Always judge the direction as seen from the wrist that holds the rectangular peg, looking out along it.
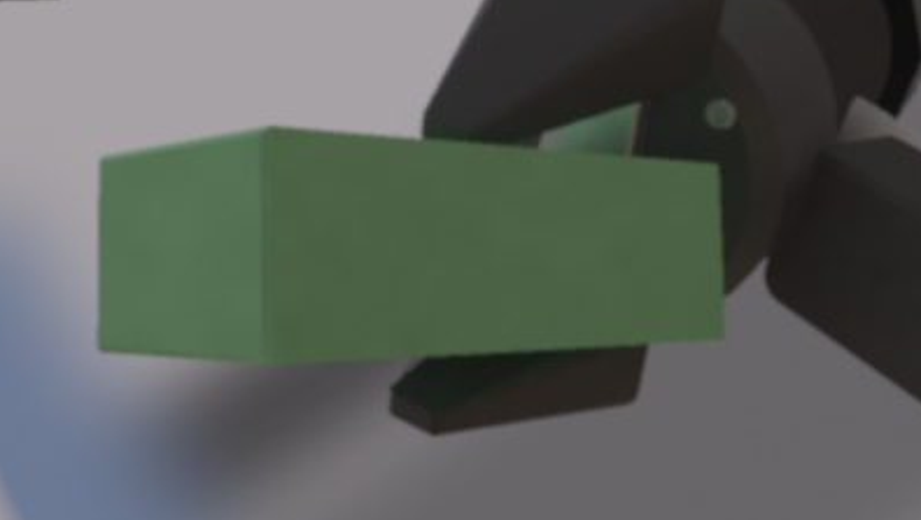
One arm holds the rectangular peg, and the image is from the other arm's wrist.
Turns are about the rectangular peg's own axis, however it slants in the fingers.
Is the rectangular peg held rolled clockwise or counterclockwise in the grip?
Clockwise
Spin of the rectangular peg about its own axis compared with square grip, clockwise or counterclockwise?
Clockwise
